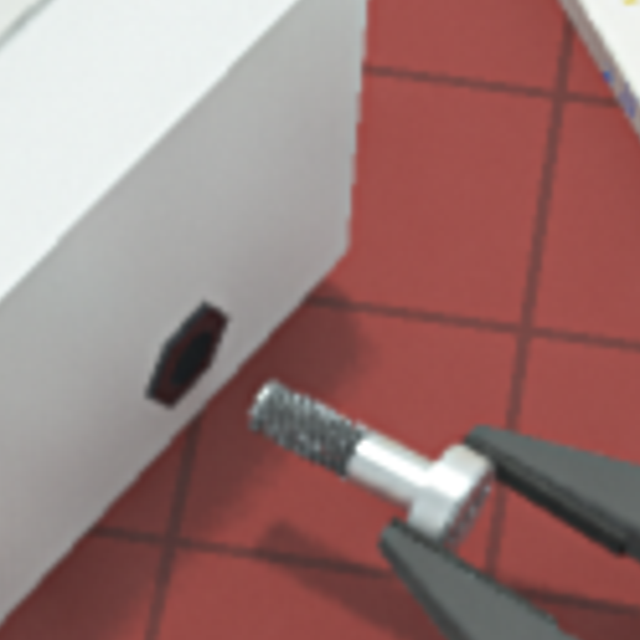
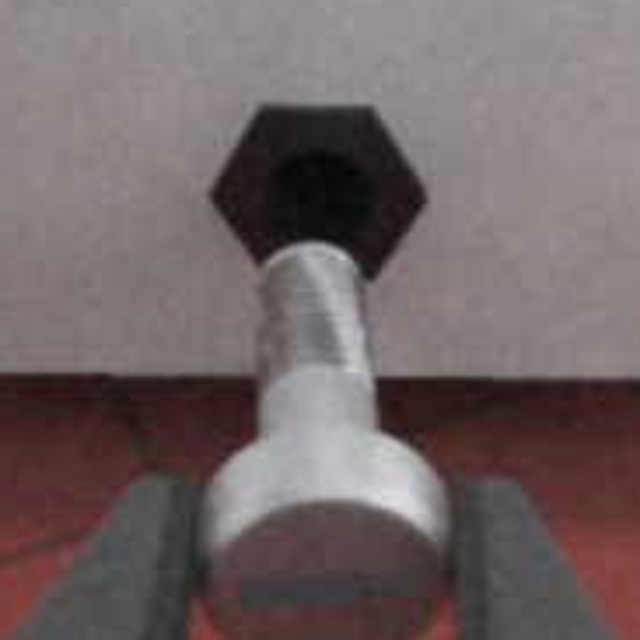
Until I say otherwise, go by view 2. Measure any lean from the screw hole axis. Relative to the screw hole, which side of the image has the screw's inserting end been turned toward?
Left

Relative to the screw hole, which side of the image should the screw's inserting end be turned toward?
Right
